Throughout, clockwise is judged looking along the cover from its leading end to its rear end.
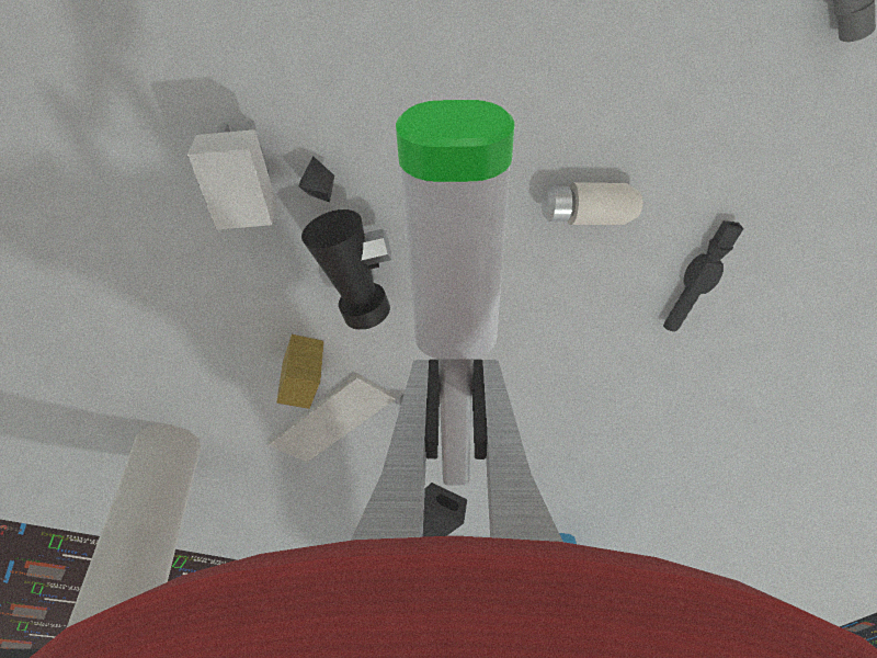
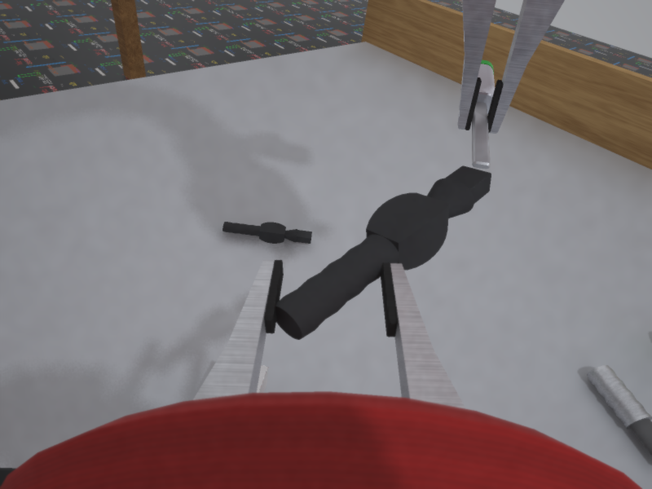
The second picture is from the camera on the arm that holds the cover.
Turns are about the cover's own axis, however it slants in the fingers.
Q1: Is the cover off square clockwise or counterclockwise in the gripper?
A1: Clockwise
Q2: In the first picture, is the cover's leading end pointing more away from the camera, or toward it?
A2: Toward
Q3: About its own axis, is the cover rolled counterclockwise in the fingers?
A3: No
